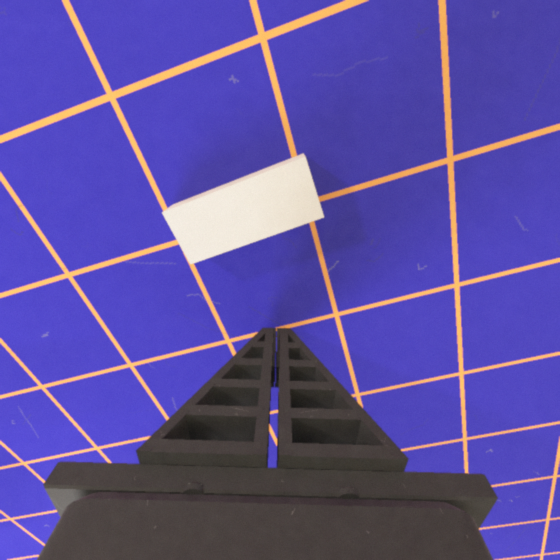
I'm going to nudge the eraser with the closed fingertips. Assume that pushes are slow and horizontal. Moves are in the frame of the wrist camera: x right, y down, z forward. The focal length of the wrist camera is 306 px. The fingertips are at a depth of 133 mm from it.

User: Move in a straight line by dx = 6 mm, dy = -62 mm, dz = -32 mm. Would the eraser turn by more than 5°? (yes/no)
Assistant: yes
